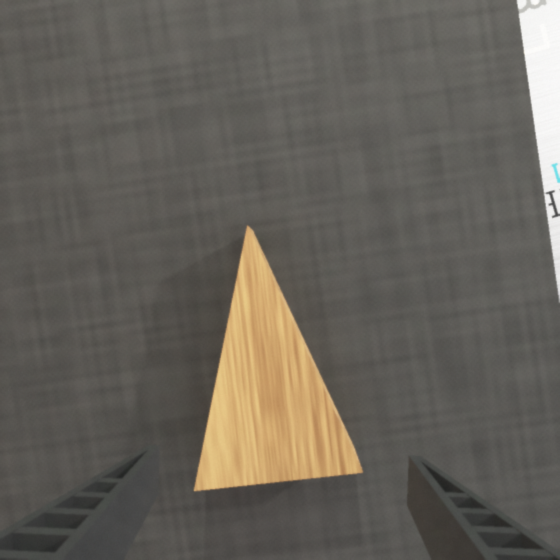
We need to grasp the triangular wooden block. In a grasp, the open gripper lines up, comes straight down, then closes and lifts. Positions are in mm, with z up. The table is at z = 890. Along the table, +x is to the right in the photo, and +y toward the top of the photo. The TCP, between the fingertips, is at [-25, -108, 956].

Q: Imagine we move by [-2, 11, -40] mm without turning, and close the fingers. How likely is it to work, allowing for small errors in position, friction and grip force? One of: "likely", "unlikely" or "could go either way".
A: could go either way

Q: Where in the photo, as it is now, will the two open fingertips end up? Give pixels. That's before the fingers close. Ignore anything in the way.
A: [183, 395] and [375, 403]

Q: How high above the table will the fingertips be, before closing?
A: 26 mm
